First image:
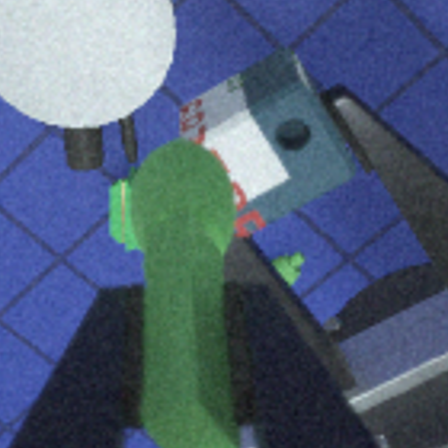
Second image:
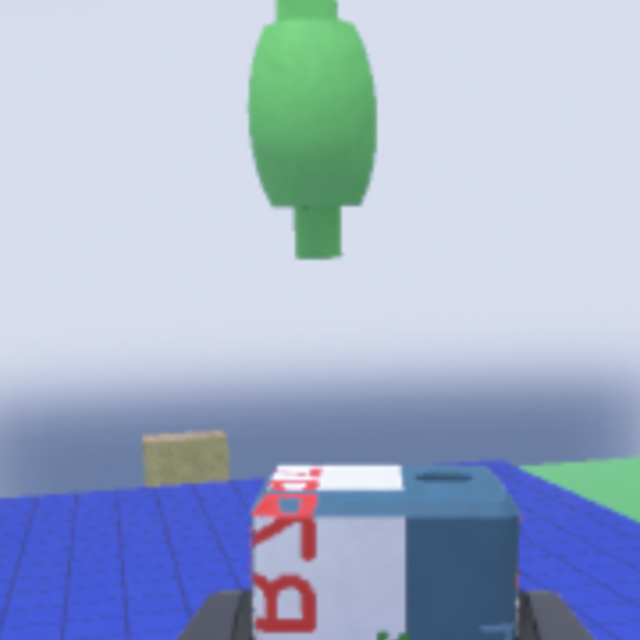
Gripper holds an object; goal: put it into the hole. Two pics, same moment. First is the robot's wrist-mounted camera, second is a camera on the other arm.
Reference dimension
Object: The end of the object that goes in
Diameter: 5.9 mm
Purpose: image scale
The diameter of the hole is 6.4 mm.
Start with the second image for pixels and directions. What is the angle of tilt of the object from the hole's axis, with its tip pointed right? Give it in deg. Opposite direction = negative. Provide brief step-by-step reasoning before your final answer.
Tip at (319,258)
30 mm back along its center line: (307,3)
If it were straight, that would be at (316,5)
The difference has a component of 8.3 px left
At about 8.33 px/mm, that's 8.3 / 8.33 = 1.0 mm
Its rear end leans asin(1.0 / 30) = 2° that way, so its tip points right
Answer: 2

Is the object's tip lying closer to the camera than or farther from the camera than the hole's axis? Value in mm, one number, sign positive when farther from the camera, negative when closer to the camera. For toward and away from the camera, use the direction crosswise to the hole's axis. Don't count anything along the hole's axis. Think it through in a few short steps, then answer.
The second image: tip at (319,258), hole at (443,476)
The first image: tip at (180,153), hole at (293,135)
Let g be the gap along the axis, d the offset away from the second image's camera, and s the offset to the right in the second image
s ≈ -14.8 mm
In the second image it looks 27.1 mm out along the axis: 0.98 g + 0.18 d + 0.01 s = 27.1
In the first image it looks -2.8 mm out along the axis: 0.41 g - 0.89 d - 0.2 s = -2.8
Solving: g = 24.5 mm, d = 17.8 mm
Answer: 17.8

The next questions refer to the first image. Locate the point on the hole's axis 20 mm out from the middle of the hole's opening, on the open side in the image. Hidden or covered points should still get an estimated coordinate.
(307,181)

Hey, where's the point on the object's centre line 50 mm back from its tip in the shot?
(188,345)

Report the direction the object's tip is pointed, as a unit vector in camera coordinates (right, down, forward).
[0.00, -0.46, 0.89]

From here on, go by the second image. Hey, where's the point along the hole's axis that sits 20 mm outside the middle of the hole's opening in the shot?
(445,297)

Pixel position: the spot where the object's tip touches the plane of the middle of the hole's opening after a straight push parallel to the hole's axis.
(320,451)

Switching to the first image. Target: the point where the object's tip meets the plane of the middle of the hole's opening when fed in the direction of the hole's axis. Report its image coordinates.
(177,99)

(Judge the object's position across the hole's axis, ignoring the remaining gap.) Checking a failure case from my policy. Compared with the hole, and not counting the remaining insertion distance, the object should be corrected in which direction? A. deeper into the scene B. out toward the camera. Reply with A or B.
A

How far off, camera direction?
11.6 mm too close to the camera.
